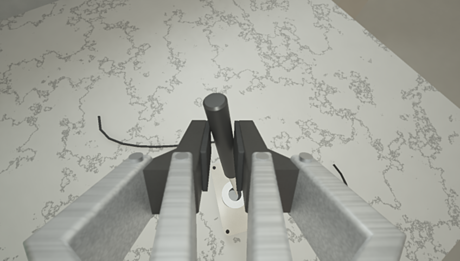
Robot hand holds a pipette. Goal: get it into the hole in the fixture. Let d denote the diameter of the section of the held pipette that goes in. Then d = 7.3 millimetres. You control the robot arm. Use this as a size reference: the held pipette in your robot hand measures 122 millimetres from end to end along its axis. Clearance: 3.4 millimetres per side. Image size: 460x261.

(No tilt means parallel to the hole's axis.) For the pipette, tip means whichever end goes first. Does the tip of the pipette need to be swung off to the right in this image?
No.
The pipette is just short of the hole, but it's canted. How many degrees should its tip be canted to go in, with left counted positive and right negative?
+8°
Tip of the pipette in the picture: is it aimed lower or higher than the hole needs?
lower
